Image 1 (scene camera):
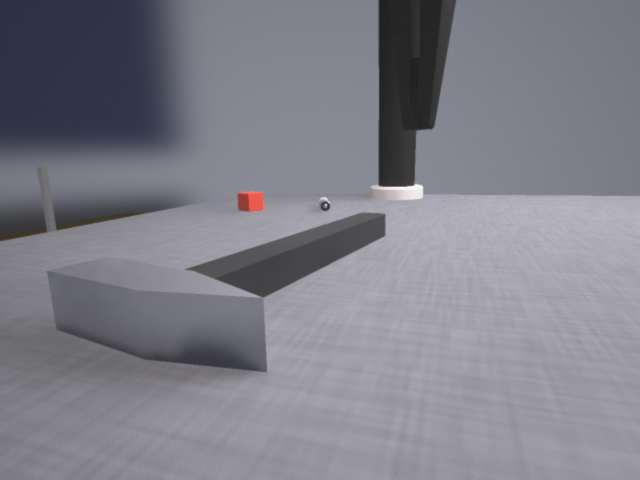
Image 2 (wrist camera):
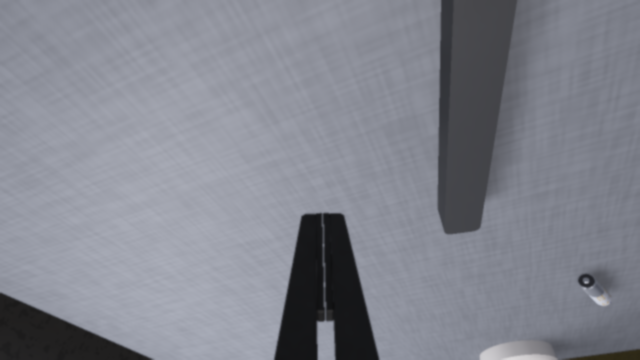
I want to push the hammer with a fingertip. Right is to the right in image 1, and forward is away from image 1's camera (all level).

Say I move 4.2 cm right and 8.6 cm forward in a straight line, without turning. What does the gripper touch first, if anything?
Nothing
